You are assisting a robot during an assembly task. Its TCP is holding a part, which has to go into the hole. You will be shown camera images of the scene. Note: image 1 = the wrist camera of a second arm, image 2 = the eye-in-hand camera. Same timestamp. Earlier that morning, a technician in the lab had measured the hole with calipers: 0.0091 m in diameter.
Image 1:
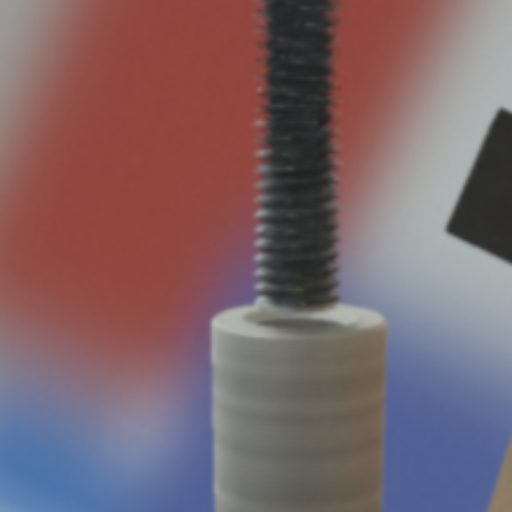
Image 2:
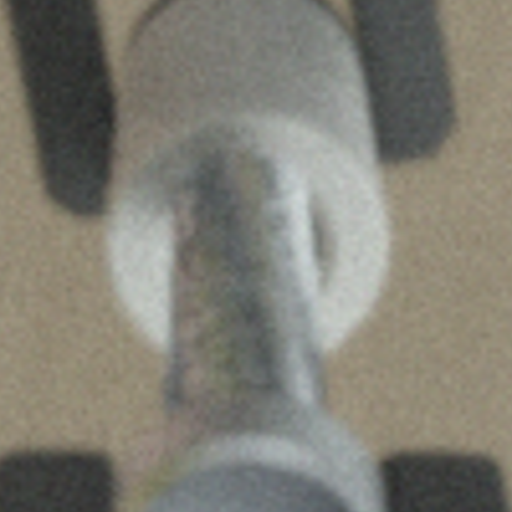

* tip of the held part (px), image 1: (297, 305)
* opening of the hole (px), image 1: (299, 317)
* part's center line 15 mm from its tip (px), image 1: (298, 134)
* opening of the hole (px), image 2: (246, 249)
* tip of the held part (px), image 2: (240, 206)
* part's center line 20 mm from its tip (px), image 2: (243, 346)
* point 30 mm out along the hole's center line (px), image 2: (252, 479)
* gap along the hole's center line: 0.2 cm
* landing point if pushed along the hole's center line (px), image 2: (239, 195)
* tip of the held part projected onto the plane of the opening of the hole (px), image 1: (297, 324)
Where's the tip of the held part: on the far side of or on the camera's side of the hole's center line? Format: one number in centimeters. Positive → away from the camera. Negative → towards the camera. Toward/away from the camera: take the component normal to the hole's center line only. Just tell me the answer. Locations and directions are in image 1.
-0.3
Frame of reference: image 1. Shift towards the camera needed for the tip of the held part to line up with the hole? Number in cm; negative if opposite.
-0.3
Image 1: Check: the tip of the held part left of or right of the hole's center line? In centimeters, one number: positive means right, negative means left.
0.0
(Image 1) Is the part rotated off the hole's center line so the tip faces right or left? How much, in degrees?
0°
